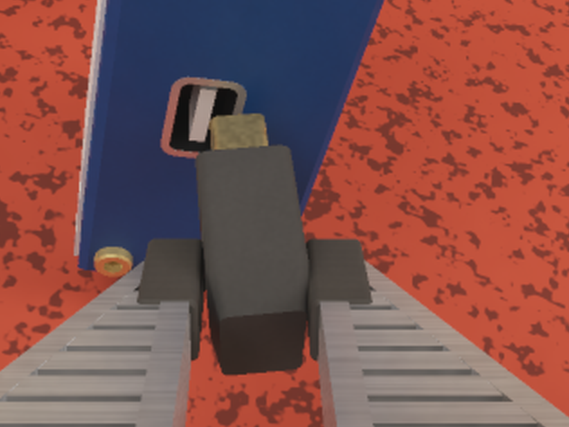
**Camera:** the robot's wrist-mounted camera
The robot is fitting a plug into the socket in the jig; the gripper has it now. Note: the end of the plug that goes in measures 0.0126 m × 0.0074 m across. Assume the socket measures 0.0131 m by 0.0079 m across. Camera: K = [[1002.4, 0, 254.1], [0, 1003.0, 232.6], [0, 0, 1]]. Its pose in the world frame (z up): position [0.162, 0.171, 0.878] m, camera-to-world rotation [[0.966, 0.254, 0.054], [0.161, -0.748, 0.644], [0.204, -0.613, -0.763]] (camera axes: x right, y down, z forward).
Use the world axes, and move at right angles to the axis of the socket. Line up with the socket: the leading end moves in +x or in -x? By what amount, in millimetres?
-x, 4.9 mm
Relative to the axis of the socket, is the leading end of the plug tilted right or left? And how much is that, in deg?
left, 3.6°
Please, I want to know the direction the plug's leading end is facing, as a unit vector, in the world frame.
[-0.28, 0.96, 0.06]
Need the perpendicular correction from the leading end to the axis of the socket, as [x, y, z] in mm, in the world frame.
[-4.9, -1.0, 0.8]
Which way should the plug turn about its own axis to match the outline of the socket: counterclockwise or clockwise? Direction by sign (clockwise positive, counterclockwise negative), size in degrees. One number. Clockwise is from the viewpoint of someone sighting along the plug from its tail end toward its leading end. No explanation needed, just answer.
11.7
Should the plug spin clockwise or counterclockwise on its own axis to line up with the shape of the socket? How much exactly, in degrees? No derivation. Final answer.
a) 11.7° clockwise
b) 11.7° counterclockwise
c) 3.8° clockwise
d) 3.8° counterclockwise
a
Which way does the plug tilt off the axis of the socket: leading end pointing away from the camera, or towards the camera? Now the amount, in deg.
towards, 4.2°
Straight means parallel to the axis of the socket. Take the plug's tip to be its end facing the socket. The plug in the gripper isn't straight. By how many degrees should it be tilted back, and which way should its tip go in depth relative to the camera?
4.2°, tip away from the camera
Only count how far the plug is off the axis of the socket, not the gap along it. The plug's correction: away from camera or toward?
Toward the camera.
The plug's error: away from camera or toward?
Away from the camera.
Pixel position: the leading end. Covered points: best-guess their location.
(237, 143)
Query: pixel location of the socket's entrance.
(202, 120)
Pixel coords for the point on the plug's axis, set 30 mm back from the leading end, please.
(261, 334)
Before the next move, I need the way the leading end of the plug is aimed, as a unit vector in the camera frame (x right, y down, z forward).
[-0.11, -0.82, 0.56]
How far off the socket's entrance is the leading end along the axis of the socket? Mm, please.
3.0 mm
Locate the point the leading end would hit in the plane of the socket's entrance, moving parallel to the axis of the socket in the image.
(236, 128)
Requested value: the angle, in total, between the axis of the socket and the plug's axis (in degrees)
5.6°
